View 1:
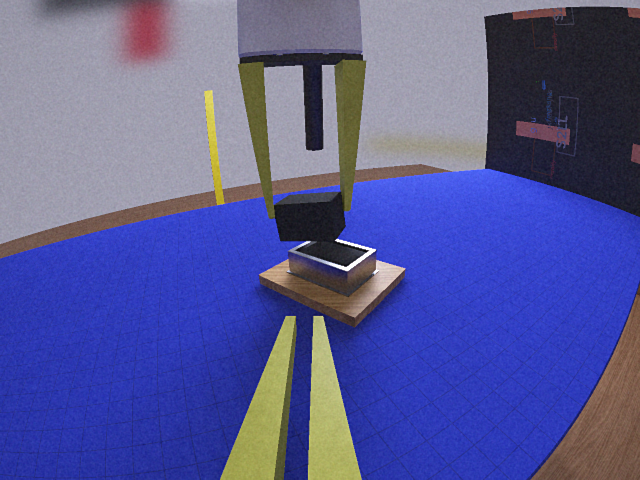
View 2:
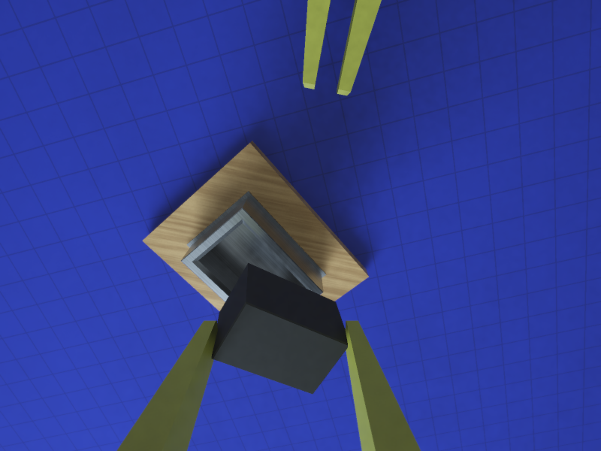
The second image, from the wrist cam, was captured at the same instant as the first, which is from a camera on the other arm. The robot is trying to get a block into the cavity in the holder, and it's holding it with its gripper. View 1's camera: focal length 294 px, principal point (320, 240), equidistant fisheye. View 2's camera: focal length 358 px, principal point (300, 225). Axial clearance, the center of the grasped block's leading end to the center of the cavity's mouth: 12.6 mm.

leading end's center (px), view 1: (313, 234)
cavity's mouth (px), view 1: (331, 250)
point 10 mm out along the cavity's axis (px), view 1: (331, 239)
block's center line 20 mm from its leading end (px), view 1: (309, 212)
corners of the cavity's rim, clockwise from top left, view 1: (297, 250), (320, 237), (367, 250), (345, 265)
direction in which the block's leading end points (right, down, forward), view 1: [0.15, 0.91, 0.37]
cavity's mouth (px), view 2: (253, 277)
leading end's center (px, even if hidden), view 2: (278, 306)
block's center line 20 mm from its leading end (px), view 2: (280, 332)
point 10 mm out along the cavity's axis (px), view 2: (250, 286)
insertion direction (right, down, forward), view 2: [0.00, -0.35, 0.94]
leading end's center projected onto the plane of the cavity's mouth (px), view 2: (279, 293)
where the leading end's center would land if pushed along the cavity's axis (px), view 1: (314, 247)
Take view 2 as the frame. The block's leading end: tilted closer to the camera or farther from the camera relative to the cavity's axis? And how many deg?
1 degree closer
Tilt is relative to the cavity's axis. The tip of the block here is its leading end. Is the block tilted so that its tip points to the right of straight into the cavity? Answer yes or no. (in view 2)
no
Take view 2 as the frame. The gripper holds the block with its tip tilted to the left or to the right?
The tip is tilted to the left.
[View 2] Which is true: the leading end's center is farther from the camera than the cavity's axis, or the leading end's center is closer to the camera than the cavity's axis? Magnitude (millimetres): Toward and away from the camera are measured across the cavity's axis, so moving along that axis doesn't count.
7 mm farther
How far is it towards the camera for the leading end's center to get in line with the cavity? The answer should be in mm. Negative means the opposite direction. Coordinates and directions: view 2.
7
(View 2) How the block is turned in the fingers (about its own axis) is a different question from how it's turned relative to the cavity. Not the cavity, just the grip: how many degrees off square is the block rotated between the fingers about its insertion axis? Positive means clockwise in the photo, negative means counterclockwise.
30°
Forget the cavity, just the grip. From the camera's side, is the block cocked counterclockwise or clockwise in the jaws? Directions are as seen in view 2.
clockwise
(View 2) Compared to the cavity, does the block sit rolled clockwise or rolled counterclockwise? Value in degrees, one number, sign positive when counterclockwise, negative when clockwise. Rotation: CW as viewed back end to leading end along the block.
19
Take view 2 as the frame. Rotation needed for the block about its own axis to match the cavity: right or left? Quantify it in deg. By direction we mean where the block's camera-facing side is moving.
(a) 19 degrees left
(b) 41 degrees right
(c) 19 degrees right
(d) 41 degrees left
c
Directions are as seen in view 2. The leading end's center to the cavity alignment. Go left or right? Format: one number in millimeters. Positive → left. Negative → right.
15
